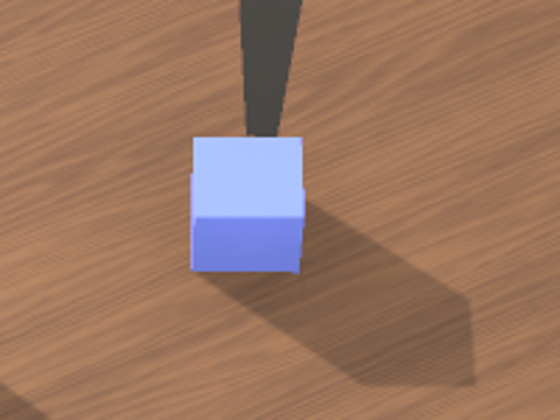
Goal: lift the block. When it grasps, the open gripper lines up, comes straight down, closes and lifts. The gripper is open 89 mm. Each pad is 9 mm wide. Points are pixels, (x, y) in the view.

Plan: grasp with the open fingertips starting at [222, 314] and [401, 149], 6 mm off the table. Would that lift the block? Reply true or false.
false
